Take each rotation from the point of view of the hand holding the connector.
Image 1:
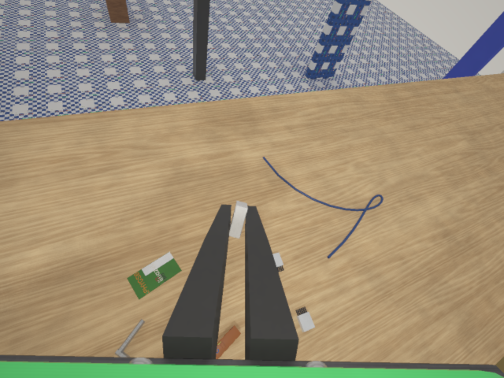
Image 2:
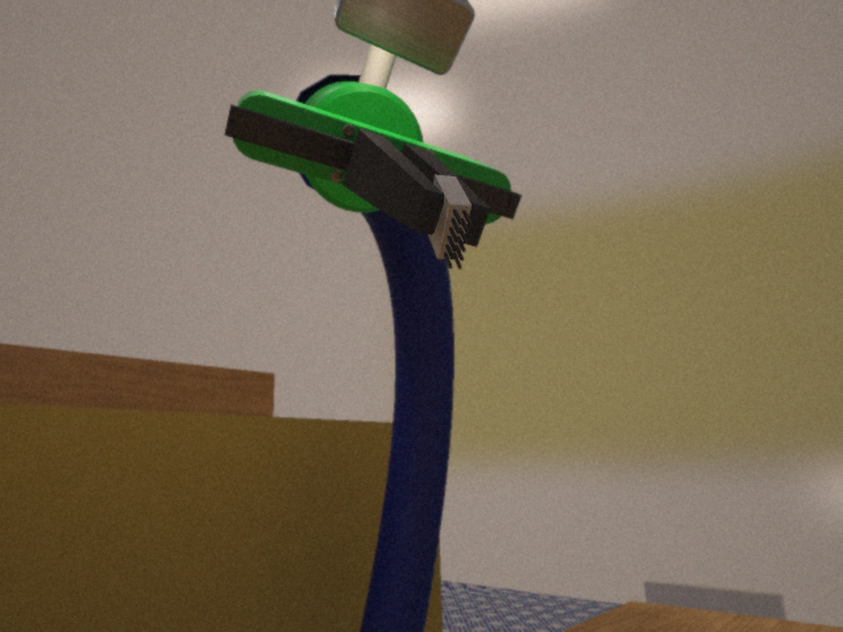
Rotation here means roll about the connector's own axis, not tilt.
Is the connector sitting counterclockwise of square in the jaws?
No
